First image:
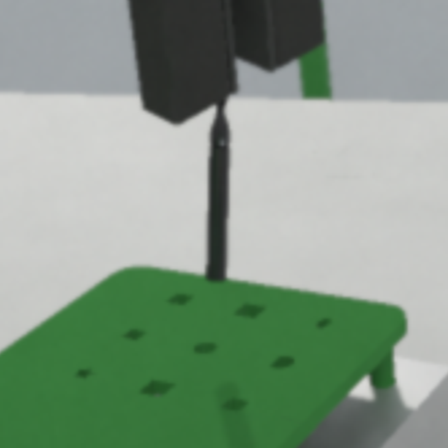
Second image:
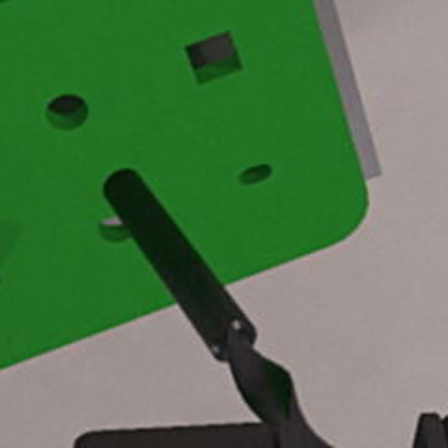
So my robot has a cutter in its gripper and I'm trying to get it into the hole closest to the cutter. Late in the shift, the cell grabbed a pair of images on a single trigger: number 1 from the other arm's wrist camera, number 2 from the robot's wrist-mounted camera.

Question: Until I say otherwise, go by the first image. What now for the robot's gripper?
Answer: Swing the cutter's back end 9° left and 11° to the near side, pivoting on its leading end. Move the cutter 0.34 cm left and 0.16 cm to the near side. Then guide it straight in.
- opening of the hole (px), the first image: (205, 347)
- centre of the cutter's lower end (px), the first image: (216, 280)
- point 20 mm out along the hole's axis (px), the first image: (192, 245)
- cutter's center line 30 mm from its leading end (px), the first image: (220, 113)
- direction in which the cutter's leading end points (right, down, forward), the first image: [-0.02, 0.99, 0.14]
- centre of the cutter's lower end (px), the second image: (120, 184)
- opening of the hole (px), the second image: (67, 112)
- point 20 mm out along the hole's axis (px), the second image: (89, 235)
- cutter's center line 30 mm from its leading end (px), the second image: (271, 393)
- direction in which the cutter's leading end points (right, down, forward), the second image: [-0.42, -0.39, 0.82]
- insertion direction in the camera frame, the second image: [-0.20, -0.48, 0.86]
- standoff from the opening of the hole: 1.21 cm
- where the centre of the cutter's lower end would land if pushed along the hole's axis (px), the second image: (104, 115)
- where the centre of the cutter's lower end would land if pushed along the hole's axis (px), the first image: (223, 341)
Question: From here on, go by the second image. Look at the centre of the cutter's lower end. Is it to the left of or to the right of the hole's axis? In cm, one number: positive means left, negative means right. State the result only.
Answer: -0.36
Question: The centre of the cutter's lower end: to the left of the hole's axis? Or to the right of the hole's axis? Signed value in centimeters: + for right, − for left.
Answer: 0.36
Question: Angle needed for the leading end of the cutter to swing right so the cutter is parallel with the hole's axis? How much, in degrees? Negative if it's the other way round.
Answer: 14
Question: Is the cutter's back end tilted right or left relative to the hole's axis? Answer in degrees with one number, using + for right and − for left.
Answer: 14
